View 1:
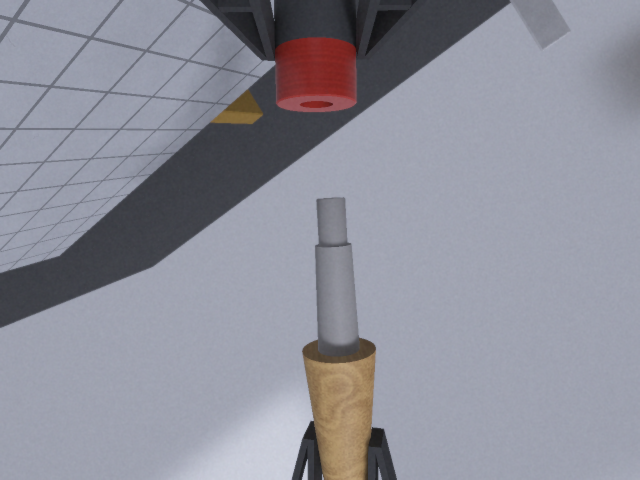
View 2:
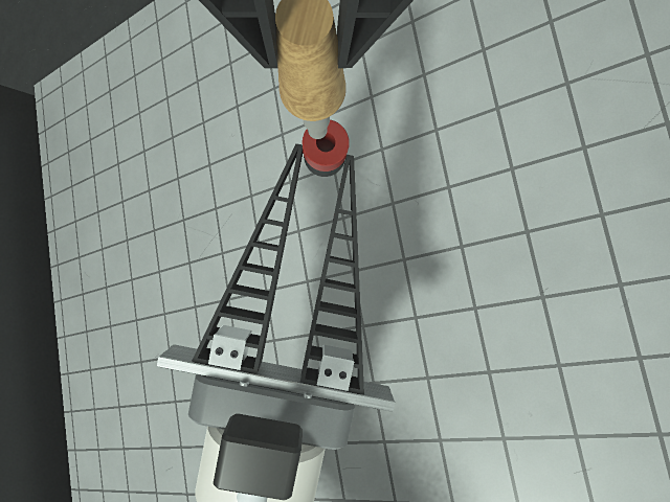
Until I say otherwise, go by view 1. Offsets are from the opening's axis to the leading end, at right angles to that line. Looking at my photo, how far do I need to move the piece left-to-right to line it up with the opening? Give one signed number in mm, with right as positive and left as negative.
-3.8 mm
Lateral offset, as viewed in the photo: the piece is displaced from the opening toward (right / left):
Right
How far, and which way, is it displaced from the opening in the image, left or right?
3.8 mm right
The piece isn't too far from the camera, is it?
No, it isn't.
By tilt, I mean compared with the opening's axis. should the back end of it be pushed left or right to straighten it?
left
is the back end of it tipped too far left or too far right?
right
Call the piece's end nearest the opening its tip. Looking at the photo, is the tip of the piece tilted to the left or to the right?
To the left.
